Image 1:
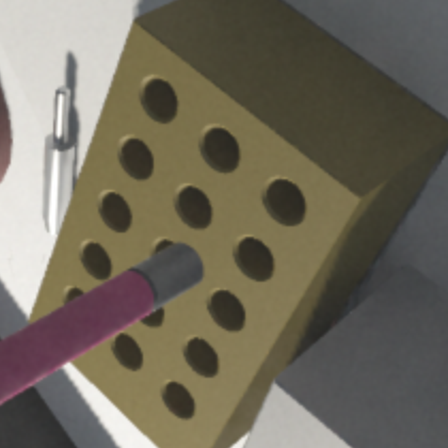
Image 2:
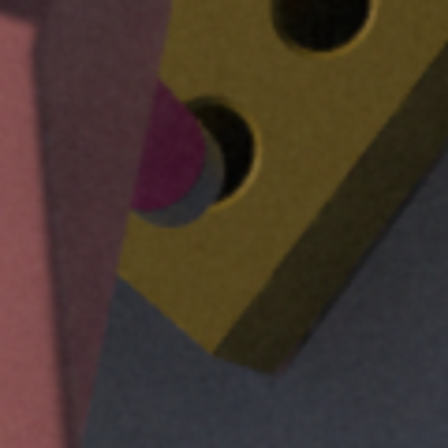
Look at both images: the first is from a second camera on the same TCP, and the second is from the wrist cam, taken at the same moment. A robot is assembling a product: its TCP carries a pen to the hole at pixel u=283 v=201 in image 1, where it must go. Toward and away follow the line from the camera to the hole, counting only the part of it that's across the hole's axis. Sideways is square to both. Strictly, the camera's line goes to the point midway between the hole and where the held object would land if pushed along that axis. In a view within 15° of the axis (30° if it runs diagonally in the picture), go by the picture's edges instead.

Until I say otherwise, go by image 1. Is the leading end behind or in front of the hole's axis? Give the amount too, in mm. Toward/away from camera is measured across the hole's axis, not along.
6.9 mm in front
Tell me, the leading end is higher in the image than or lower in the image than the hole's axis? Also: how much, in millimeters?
0.4 mm higher
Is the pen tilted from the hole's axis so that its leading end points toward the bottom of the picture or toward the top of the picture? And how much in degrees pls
3 degrees down
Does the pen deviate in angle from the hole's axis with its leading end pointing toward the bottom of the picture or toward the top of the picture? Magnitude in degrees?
3 degrees down
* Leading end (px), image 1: [189, 262]
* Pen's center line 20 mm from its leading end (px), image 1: [107, 309]
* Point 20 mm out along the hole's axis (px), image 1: [220, 244]
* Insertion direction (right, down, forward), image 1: [0.70, -0.38, 0.61]
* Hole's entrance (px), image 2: [206, 153]
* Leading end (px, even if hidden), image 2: [175, 176]
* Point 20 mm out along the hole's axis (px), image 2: [166, 126]
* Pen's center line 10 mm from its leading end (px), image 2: [158, 160]
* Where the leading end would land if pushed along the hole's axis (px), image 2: [243, 218]
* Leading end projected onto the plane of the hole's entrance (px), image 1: [305, 184]
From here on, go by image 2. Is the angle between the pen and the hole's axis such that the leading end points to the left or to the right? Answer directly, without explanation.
Left
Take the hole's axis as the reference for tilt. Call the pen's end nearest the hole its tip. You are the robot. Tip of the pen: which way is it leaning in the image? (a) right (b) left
b
